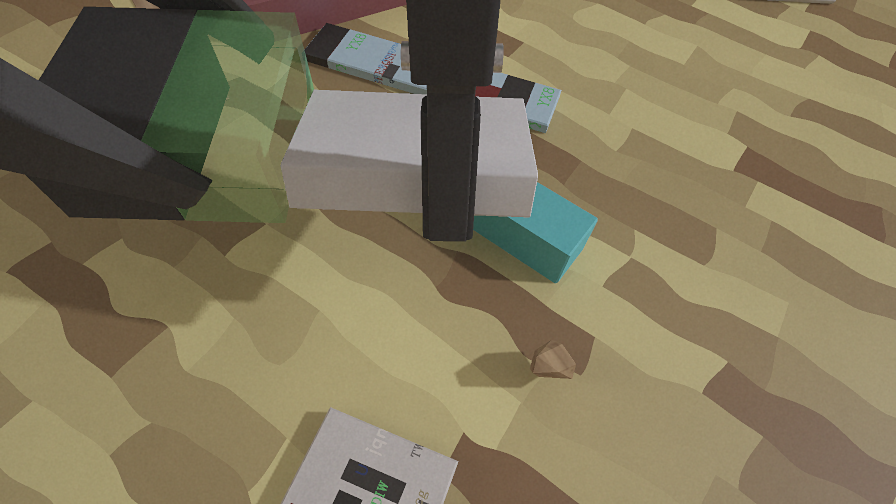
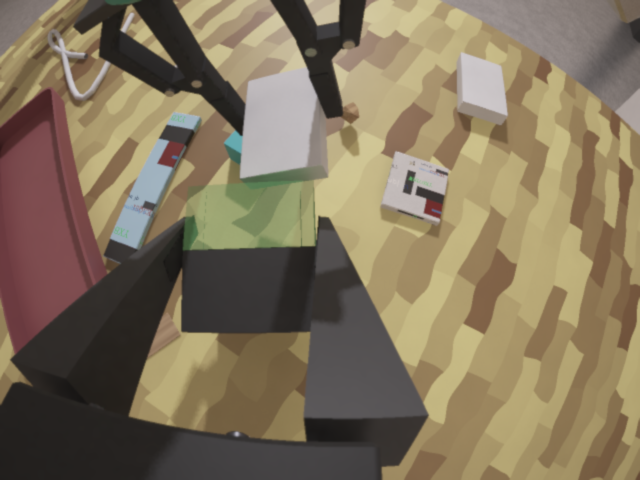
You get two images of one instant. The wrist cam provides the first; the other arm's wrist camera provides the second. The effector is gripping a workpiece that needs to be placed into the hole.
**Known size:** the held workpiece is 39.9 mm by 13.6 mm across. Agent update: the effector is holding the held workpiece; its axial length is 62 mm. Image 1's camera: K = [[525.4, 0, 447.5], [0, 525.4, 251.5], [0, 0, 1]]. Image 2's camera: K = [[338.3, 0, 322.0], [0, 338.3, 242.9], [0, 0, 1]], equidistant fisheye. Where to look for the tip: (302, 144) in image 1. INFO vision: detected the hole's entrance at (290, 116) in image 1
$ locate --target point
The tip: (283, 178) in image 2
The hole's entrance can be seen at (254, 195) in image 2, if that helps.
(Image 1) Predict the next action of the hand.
Twist the workpiece 16° counterclockwise, as seen from its back end. Shift the workpiece 7.7 mm toward the top of the picture and 12.6 mm to the far side. Then slide it straight in.
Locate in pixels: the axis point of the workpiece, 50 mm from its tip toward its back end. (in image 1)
(484, 152)
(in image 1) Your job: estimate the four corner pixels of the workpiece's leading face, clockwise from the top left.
(313, 88), (319, 129), (289, 209), (279, 164)
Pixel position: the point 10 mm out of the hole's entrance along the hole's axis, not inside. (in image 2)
(254, 176)
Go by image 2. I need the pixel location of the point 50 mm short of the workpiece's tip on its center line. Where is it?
(285, 95)
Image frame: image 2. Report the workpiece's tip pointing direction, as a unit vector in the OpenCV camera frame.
[0.04, 0.96, -0.27]
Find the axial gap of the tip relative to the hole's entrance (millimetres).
6.7 mm
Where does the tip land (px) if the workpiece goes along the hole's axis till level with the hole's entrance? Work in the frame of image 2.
(283, 191)
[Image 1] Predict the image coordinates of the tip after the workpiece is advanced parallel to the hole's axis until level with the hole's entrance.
(277, 144)
